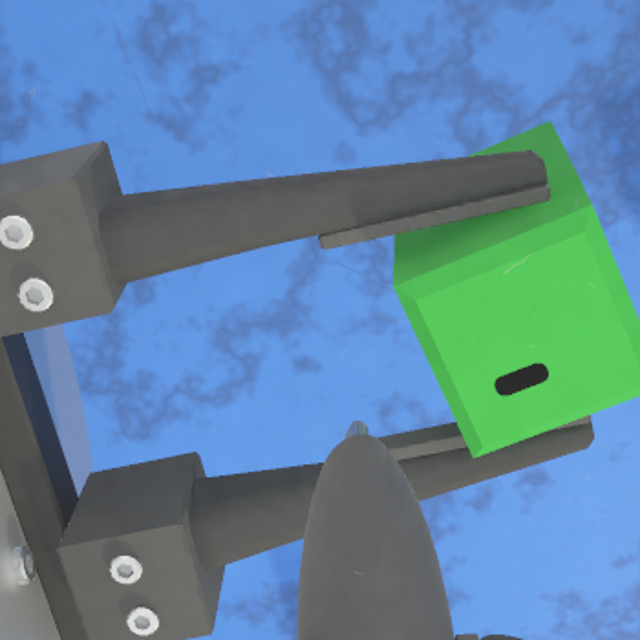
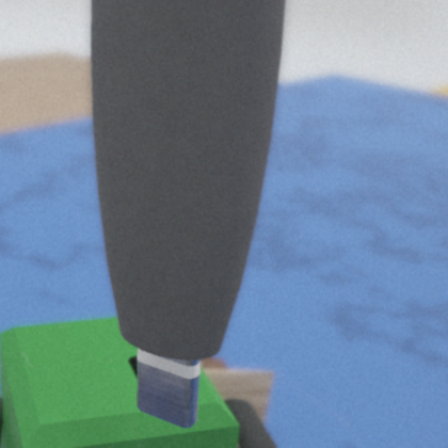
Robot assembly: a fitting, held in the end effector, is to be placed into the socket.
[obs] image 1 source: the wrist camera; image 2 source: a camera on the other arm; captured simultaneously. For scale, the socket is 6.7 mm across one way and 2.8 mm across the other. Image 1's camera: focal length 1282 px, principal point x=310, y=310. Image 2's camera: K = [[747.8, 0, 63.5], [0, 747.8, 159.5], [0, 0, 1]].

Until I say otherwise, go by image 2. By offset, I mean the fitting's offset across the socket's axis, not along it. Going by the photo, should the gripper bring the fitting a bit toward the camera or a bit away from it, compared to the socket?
A bit away from the camera, 21 mm.

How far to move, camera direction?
21 mm away from the camera.

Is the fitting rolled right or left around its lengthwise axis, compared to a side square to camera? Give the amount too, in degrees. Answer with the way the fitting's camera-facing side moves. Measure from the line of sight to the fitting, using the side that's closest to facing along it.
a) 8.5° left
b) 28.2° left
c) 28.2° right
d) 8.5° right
b

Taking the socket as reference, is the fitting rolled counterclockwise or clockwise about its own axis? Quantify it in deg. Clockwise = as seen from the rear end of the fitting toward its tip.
41.4° counterclockwise

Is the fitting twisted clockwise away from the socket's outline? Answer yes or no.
No

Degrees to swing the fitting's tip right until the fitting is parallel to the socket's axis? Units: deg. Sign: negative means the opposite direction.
-0.7

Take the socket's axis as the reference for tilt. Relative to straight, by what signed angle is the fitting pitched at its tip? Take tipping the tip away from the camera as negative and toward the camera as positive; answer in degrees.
+5.0°

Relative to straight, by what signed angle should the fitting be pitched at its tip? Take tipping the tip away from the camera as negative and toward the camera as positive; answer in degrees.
-5.0°

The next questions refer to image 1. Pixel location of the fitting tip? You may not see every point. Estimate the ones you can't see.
x=350, y=442

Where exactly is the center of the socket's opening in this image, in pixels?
x=521, y=379

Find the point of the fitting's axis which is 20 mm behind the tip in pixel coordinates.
x=360, y=527

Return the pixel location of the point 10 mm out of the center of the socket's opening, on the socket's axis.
x=529, y=415

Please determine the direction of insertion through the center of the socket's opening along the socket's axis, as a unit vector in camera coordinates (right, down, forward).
[0.07, -0.35, 0.93]

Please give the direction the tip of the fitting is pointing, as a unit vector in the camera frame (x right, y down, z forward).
[-0.02, -0.34, 0.94]

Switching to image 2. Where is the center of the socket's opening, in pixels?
x=143, y=370

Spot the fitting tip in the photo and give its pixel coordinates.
x=166, y=414

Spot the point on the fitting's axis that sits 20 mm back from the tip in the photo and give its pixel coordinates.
x=174, y=212

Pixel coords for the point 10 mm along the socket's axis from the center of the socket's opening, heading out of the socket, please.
x=147, y=299

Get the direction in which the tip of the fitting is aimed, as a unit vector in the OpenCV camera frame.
[-0.01, 0.97, 0.23]

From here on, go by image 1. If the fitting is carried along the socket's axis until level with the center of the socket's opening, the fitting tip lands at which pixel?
x=353, y=408
